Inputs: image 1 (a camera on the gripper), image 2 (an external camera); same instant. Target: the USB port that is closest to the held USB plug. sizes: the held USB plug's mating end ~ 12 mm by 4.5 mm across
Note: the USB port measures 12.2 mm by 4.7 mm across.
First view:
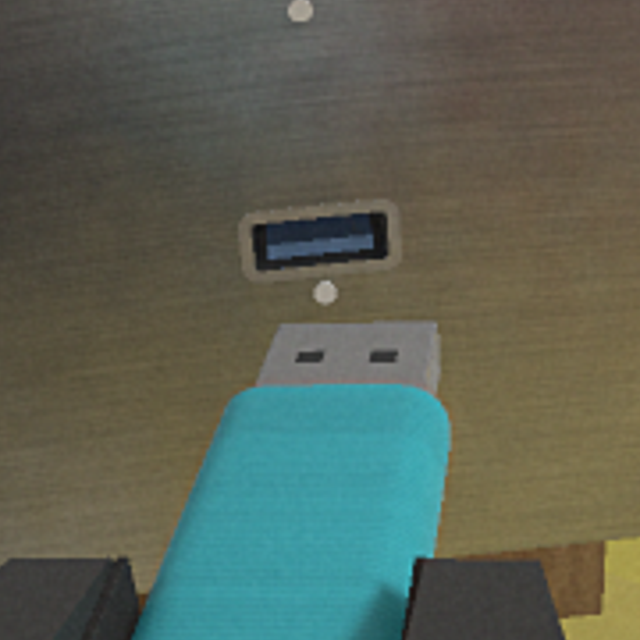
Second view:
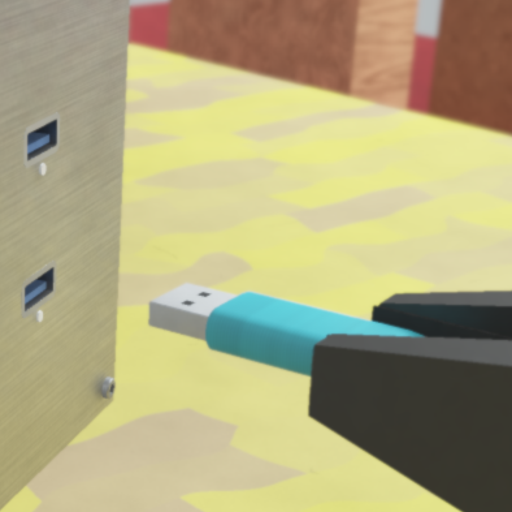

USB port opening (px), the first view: [320, 241]
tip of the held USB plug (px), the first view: [359, 348]
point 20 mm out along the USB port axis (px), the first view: [335, 338]
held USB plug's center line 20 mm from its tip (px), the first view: [318, 493]
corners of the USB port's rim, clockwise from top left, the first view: [250, 224], [386, 210], [389, 258], [255, 272]
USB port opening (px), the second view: [39, 289]
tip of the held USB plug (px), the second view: [167, 303]
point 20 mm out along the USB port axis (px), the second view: [145, 307]
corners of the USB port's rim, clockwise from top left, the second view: [24, 286], [53, 266], [53, 291], [24, 312]
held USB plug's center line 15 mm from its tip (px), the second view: [243, 323]
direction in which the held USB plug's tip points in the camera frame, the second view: [-0.79, -0.23, 0.56]
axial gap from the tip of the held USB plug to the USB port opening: 23.4 mm
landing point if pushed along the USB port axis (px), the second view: [43, 282]
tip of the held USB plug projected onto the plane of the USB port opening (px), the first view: [338, 232]
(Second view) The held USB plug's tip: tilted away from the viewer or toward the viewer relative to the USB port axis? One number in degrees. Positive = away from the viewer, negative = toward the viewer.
12
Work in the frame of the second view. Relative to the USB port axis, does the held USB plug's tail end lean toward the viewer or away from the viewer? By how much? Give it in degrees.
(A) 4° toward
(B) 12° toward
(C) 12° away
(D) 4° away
B
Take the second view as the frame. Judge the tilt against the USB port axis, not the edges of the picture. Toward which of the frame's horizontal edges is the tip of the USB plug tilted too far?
Toward the top edge
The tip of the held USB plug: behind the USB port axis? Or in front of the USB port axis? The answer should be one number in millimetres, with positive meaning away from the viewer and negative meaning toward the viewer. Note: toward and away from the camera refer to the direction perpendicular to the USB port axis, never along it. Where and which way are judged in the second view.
1.3
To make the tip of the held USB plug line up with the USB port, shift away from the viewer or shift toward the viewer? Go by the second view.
toward
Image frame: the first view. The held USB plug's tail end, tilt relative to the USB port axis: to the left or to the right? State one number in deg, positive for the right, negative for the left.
-12
